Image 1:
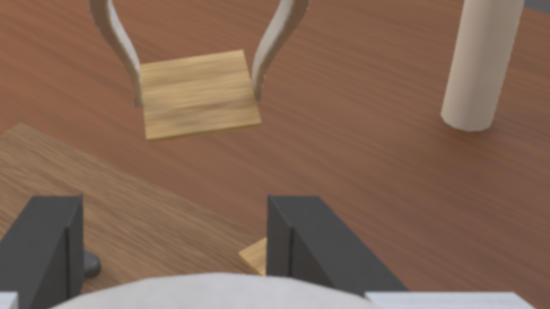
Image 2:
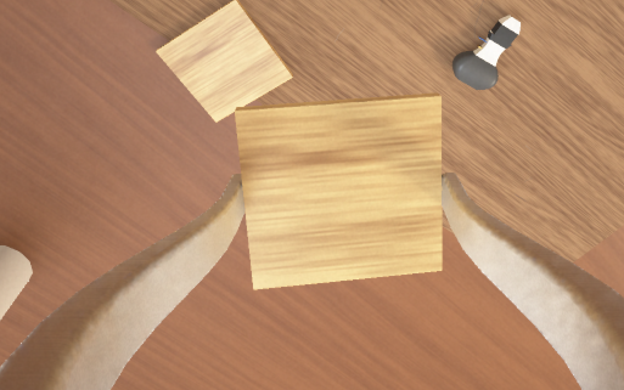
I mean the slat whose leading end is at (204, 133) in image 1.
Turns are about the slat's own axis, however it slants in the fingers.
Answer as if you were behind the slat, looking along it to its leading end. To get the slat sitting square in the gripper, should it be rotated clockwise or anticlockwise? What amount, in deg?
5 deg anticlockwise

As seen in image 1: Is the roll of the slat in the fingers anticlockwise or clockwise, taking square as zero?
anticlockwise

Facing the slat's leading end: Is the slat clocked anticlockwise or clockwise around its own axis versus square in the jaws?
anticlockwise
